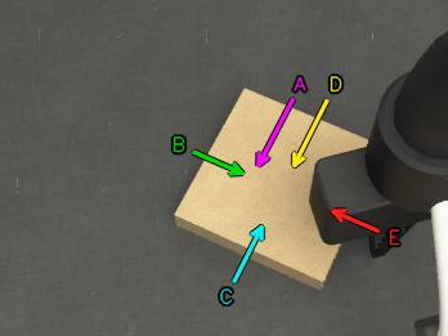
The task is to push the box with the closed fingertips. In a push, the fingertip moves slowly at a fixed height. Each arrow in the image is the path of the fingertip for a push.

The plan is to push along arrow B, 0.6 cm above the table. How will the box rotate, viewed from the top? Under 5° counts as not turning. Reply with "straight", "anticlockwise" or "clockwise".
straight
